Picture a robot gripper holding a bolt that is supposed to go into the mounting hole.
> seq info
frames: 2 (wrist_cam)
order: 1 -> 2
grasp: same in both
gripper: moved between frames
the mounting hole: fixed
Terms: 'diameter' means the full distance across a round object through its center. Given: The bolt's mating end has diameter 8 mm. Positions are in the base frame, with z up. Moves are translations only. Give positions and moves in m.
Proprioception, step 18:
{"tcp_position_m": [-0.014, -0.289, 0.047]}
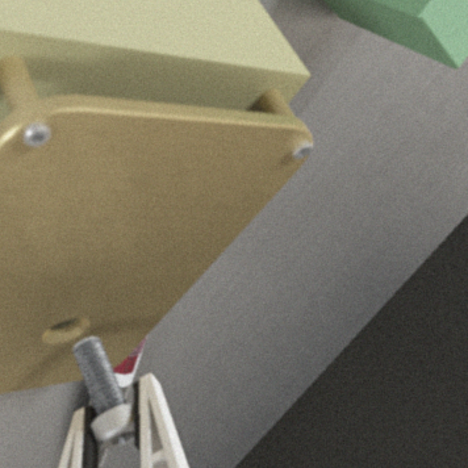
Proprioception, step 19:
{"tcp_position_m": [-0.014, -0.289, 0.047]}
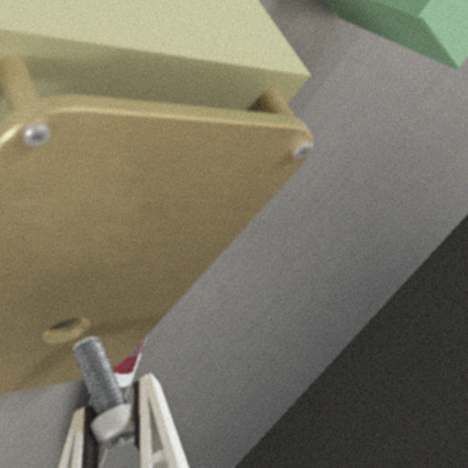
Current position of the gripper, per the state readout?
[-0.014, -0.289, 0.047]

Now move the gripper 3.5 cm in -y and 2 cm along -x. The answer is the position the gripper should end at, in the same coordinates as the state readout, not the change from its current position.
[-0.034, -0.324, 0.047]
